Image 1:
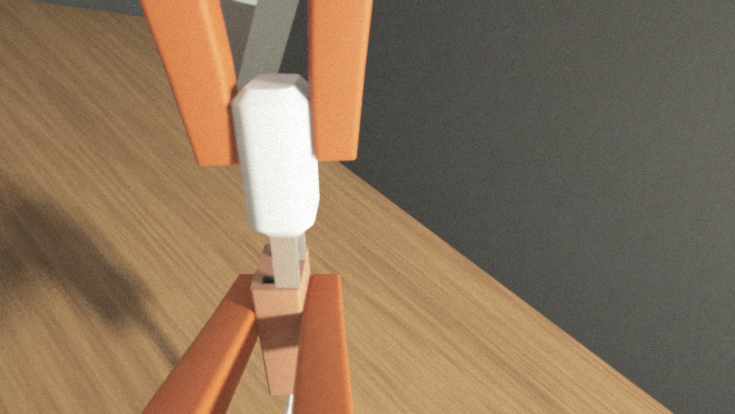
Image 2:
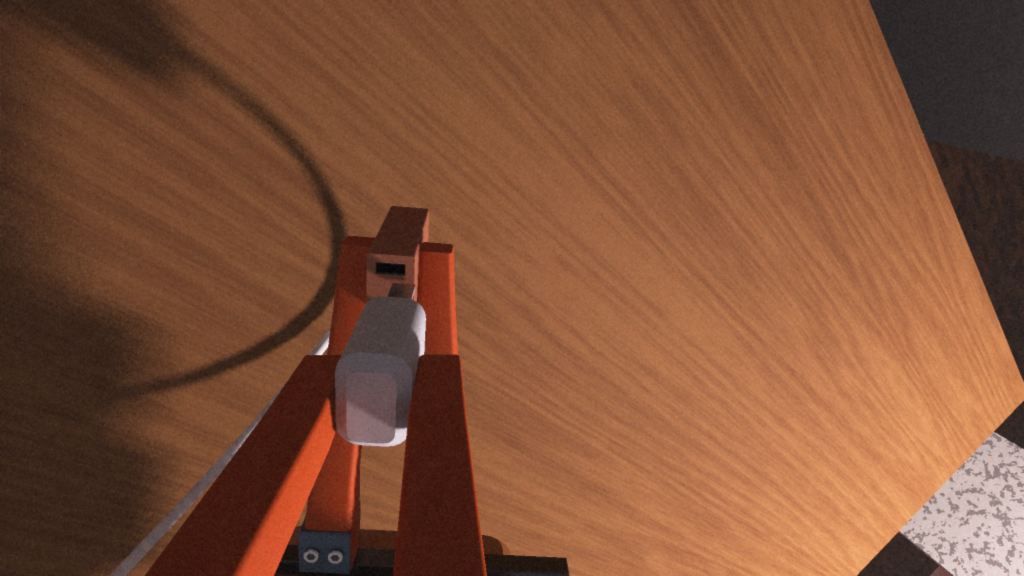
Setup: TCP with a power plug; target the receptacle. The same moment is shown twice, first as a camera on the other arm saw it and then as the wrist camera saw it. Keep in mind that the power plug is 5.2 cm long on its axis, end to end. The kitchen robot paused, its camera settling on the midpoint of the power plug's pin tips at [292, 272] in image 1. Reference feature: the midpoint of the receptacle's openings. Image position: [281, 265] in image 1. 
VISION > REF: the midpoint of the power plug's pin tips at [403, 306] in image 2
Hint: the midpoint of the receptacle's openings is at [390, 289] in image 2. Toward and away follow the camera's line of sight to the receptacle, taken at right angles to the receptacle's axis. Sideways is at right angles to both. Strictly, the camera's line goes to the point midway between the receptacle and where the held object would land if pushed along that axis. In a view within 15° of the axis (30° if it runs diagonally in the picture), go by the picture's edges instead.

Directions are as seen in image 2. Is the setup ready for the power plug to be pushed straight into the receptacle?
No. Tilt the power plug's back end 3° further from the camera, pivoting on its tip. Shift the power plug 4.9 mm to the left and 3.4 mm nearer to the camera. Then slide it straight in.
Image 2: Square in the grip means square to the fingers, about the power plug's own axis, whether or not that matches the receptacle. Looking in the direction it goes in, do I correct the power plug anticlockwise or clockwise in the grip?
anticlockwise
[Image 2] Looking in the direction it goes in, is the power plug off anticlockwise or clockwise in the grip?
clockwise
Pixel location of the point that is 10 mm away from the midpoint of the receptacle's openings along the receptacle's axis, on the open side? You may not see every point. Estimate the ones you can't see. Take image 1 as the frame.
[277, 236]
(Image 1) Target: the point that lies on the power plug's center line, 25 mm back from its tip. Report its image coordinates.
[284, 190]
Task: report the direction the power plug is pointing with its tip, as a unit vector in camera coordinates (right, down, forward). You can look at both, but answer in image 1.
[0.00, 0.89, 0.47]
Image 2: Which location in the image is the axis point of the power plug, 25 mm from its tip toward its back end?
[390, 347]
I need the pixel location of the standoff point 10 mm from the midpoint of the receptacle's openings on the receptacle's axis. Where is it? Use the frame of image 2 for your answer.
[384, 305]
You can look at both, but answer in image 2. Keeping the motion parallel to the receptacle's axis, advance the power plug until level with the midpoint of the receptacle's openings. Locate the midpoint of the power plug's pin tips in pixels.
[403, 304]
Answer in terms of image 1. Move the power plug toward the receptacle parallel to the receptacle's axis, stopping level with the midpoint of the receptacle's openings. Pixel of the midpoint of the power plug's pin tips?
[292, 275]
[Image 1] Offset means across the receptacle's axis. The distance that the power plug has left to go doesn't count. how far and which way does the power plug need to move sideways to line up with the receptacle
2.8 mm left
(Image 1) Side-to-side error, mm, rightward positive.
2.8 mm
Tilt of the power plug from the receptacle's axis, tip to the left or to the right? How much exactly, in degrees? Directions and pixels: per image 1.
1° left
